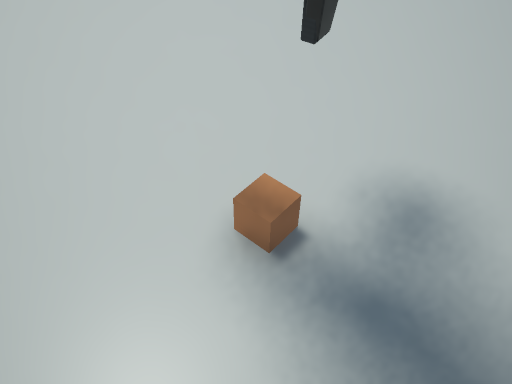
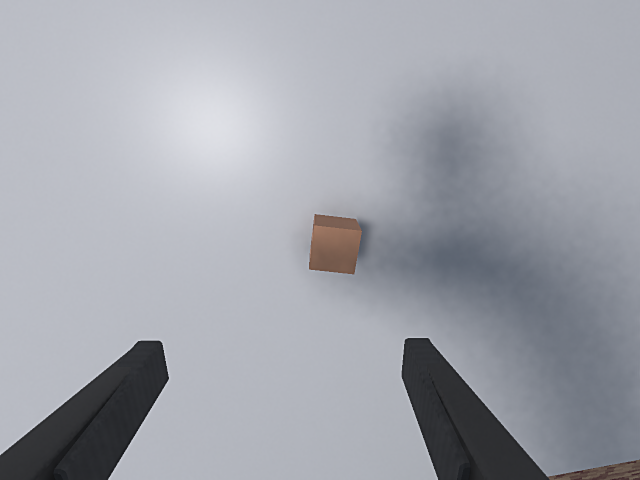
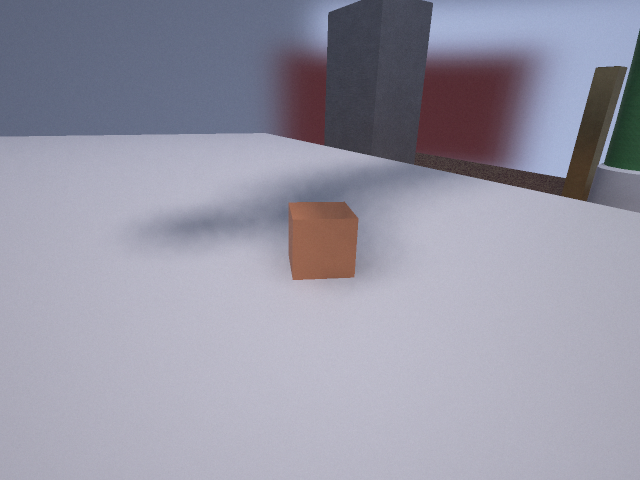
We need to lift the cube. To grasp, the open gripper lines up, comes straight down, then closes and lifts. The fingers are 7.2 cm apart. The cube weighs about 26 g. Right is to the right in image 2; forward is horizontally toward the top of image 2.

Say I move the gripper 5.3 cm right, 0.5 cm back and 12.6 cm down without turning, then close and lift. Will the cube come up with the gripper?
No

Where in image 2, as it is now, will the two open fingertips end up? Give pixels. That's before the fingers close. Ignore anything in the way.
(327, 242) and (431, 242)

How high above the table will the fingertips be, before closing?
1.7 cm
